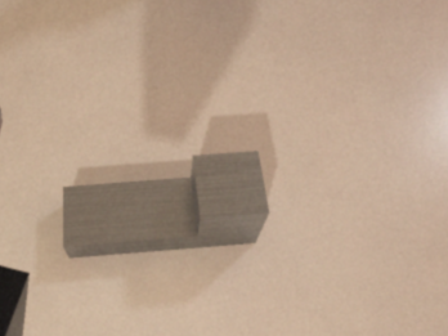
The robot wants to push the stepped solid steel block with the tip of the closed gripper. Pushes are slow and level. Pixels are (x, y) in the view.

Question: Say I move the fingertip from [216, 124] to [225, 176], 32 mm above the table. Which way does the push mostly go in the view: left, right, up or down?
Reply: down

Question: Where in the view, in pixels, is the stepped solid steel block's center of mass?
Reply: [179, 209]

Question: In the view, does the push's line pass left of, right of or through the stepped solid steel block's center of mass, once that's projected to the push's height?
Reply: Right of it

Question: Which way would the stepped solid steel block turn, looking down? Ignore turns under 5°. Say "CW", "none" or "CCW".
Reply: CW
